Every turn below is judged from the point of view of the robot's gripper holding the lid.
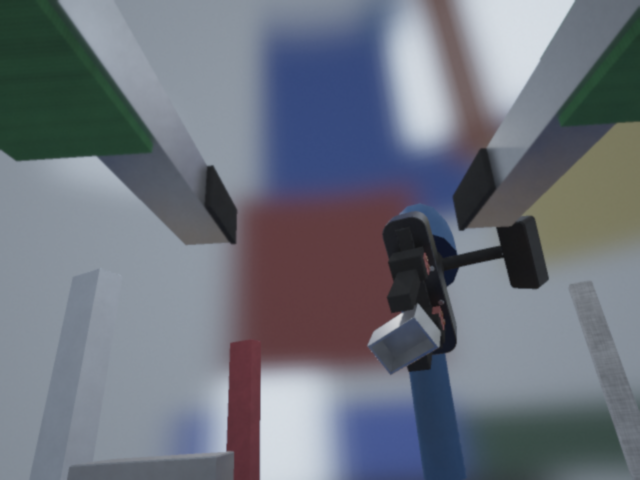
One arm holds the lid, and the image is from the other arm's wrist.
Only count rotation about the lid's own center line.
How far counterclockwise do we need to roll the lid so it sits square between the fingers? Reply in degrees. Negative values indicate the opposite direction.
23.1

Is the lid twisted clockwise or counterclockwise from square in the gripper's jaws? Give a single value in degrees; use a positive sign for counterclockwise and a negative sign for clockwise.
-23.1
